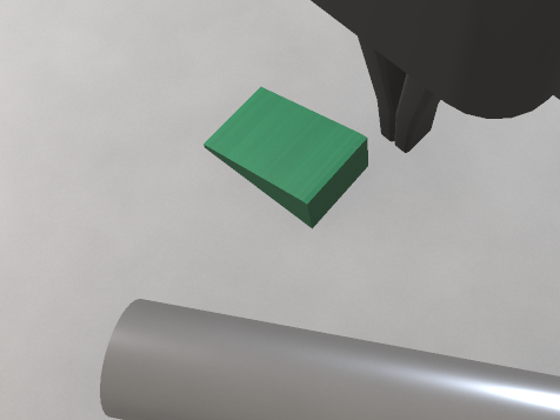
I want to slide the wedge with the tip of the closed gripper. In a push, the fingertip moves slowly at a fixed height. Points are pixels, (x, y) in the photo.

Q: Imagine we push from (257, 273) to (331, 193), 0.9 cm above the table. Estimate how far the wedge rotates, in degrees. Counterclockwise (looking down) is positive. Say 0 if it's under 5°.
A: 28
